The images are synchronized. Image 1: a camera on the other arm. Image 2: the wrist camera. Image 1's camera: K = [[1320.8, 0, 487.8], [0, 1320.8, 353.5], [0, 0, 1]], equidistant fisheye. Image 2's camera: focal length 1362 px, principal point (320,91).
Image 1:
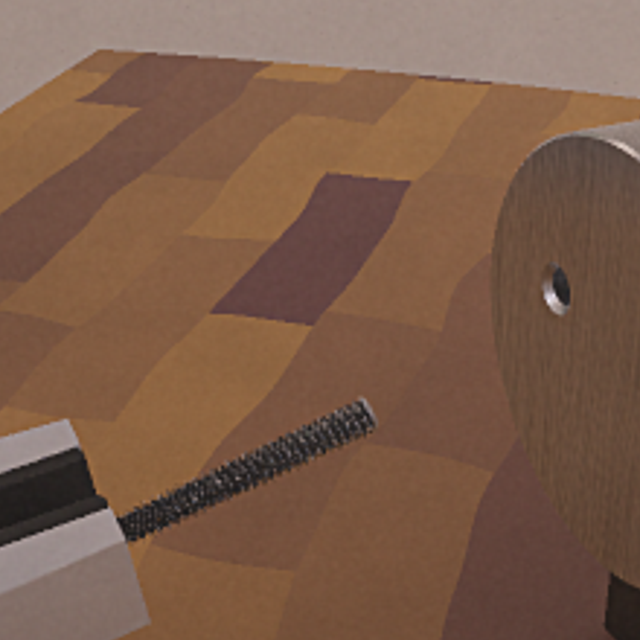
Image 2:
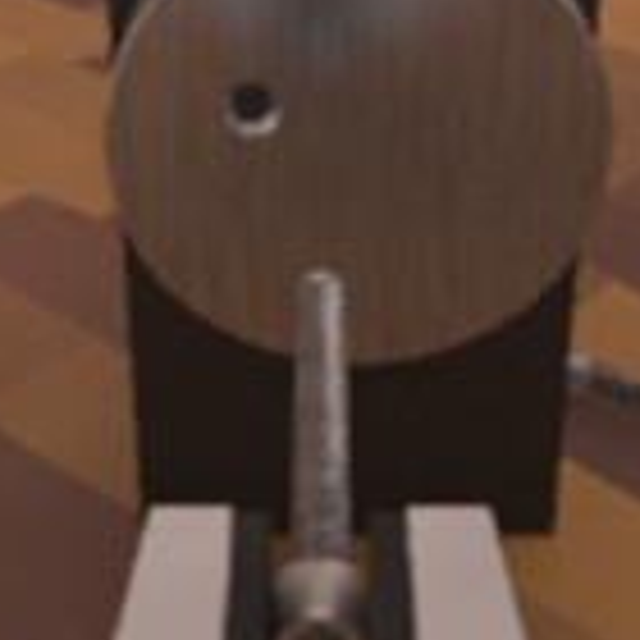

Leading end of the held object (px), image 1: (370,413)
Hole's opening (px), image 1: (556,288)
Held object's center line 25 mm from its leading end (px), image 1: (145,520)
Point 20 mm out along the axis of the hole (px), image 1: (394,327)
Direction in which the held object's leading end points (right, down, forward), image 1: [0.86, -0.41, 0.31]
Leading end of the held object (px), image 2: (322,288)
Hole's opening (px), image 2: (251,107)
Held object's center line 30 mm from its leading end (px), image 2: (320,612)
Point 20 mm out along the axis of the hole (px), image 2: (240,202)
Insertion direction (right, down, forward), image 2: [0.00, -0.39, 0.92]
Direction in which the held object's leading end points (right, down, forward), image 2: [0.01, -0.58, 0.81]
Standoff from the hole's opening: 26.1 mm
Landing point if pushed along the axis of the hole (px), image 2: (322,152)
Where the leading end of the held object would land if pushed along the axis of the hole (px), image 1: (587,354)

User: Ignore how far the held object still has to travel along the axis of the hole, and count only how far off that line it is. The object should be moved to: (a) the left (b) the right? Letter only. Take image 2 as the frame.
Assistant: a

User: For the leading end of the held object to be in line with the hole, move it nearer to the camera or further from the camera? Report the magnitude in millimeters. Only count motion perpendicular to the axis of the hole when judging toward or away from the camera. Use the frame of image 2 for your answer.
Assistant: Nearer, 4.5 mm

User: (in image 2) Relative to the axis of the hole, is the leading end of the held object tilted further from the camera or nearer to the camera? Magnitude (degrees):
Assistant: Nearer, 13°

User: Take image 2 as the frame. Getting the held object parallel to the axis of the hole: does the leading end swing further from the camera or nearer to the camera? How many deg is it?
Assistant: Further, 13°

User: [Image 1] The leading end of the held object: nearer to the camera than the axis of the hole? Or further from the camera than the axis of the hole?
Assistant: Nearer
